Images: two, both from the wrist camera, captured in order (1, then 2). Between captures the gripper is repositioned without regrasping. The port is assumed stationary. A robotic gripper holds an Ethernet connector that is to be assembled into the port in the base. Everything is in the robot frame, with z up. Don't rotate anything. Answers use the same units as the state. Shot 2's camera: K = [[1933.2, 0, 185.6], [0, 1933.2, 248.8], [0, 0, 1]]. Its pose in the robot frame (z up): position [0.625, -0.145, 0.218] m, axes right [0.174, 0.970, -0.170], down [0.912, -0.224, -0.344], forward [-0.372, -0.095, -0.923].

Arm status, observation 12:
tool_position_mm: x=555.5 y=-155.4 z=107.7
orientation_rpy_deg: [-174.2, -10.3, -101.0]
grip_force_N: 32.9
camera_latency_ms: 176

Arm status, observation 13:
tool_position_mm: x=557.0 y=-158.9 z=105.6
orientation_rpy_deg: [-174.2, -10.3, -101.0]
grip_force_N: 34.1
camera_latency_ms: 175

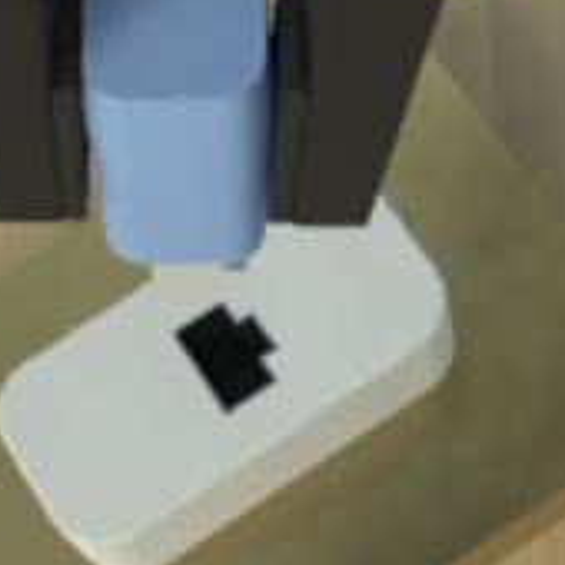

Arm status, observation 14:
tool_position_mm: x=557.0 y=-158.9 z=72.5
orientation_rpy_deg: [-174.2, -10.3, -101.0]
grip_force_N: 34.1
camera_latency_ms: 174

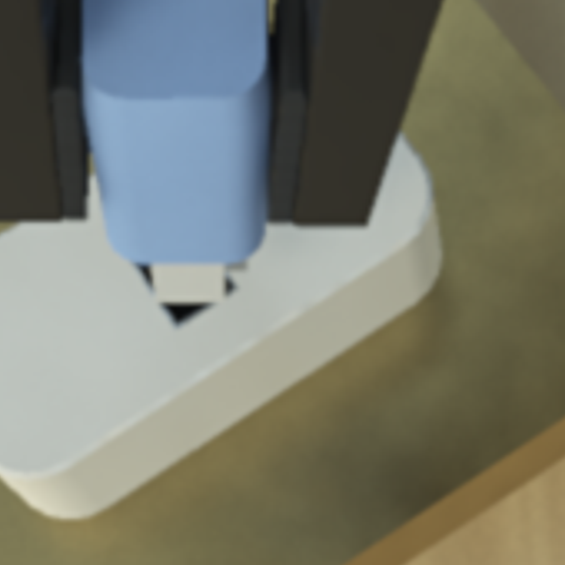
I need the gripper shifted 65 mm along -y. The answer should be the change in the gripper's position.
x=0.0 y=-65.0 z=0.0

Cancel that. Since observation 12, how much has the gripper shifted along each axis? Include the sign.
x=1.5 y=-3.5 z=-35.2
